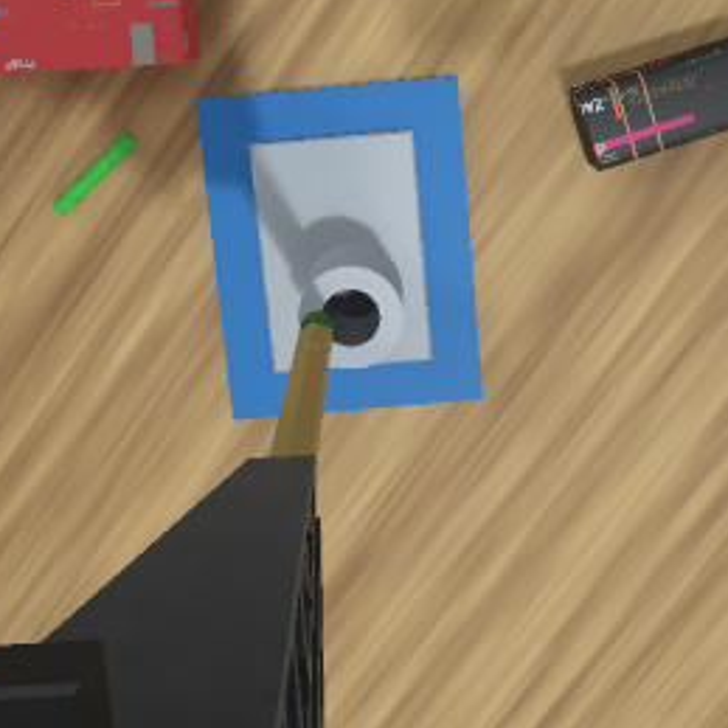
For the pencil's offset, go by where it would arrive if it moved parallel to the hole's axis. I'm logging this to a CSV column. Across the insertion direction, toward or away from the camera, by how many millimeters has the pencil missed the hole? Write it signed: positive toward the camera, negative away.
-3.1
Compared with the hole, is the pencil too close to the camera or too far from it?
Too far
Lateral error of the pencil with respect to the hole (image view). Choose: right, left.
Left
